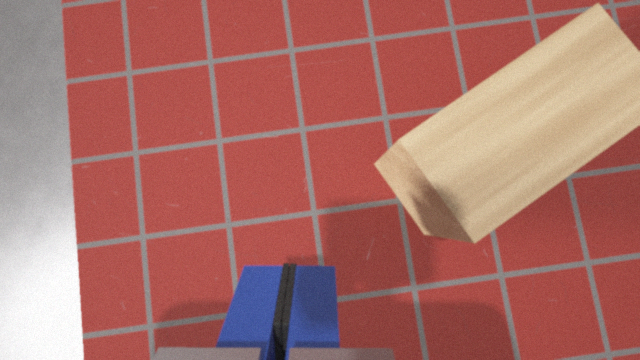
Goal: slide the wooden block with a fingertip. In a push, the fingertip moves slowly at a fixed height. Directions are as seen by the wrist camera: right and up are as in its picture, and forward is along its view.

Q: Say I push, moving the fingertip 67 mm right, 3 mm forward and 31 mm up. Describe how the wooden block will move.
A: It slides, and turns counterclockwise by about 15° (seen from above).

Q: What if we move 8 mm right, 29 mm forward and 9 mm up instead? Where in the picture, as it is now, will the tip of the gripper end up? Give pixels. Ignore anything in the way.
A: (315, 244)

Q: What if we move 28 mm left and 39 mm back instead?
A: (139, 355)

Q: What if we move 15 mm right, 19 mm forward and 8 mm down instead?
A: (335, 295)
